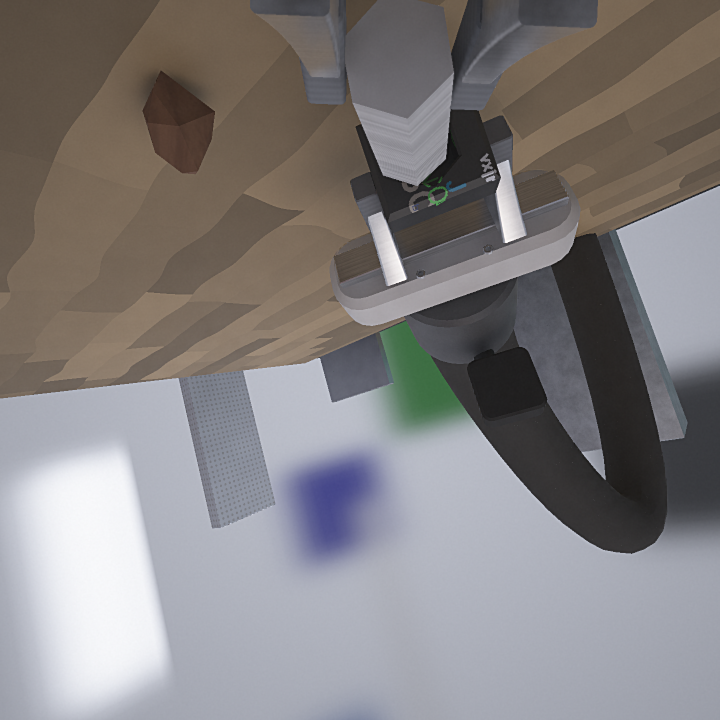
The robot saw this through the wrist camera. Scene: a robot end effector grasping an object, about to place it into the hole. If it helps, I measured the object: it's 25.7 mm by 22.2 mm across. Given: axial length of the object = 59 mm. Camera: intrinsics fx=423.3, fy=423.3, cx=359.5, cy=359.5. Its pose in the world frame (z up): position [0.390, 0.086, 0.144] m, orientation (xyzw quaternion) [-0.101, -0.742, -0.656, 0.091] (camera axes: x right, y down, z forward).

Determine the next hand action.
Tilt the object's rear end 6° further from the camera, pivoting on its tip. Turn it 8° anticlockwise, as seen from its rear end. Move the object 4 mm to the right and 4 mm further from the camera. Then guide it straight in.

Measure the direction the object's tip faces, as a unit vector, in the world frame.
[-0.20, 0.95, -0.22]

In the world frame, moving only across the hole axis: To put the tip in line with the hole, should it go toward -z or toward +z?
-z

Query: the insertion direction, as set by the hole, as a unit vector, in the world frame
[-0.21, 0.97, -0.12]
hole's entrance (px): (423, 150)
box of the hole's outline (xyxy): [390, 117, 457, 183]
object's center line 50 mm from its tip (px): (399, 77)
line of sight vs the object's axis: 18°
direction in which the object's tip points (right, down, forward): [0.17, -0.15, 0.97]
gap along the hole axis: 14 mm
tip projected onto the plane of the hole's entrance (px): (413, 164)
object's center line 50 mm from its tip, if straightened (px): (393, 56)
